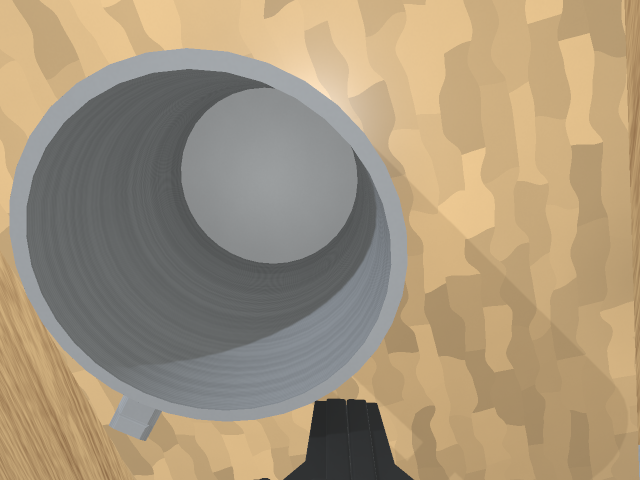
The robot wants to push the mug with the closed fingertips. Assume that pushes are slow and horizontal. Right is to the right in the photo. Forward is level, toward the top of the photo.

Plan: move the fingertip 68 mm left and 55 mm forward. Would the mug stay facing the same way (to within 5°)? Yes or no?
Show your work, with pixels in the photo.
The push goes from (344, 424) to (115, 273).
In the photo, it goes mostly left.
The center of mass is at (247, 216). Projected to the push's height, it's at (226, 247).
The push's line passes below the center of mass.
Pushing left, below the center of mass, turns it clockwise.
Answer: No

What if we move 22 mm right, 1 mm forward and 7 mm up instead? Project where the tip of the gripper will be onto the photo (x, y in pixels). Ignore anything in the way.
(414, 440)

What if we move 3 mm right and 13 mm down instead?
(350, 398)

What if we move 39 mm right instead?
(461, 425)

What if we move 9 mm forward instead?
(345, 402)
